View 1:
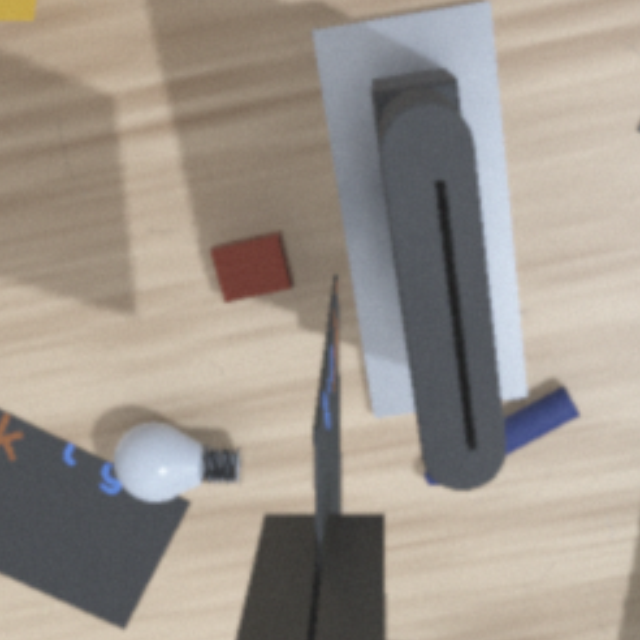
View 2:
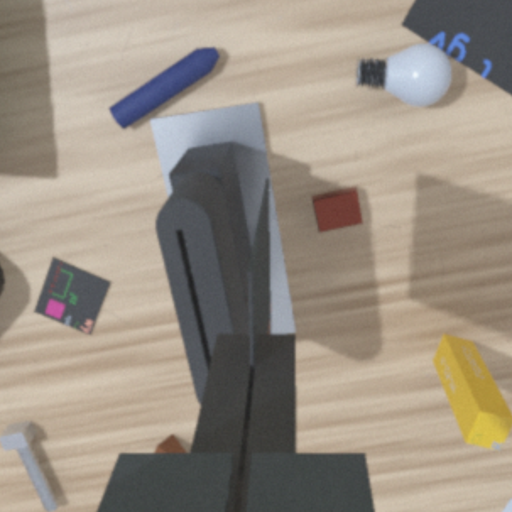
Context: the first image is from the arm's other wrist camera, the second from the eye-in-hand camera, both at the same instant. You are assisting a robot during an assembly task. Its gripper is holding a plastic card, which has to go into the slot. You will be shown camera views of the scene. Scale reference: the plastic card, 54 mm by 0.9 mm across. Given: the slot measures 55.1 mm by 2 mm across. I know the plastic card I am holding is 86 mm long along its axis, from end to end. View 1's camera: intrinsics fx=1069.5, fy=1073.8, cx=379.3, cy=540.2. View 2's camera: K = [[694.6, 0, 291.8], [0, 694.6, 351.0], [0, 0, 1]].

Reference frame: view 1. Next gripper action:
Turn the plastic card 9° counterclockwise, as seen from its tail end. Move the plastic card 24.9 mm right and 15.6 mm towards the camera. Then push it straight in.
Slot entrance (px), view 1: (456, 322)
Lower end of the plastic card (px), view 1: (338, 405)
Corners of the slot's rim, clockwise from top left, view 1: (434, 183), (445, 181), (476, 447), (466, 448)
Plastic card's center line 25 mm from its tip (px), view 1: (334, 449)
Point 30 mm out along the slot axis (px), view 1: (467, 366)
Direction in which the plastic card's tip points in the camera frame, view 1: [-0.01, -0.45, 0.89]
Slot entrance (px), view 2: (197, 310)
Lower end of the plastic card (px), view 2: (269, 263)
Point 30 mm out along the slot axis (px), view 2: (184, 350)
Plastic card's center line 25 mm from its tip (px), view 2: (265, 291)
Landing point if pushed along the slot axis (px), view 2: (269, 261)
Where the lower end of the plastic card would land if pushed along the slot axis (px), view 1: (338, 403)
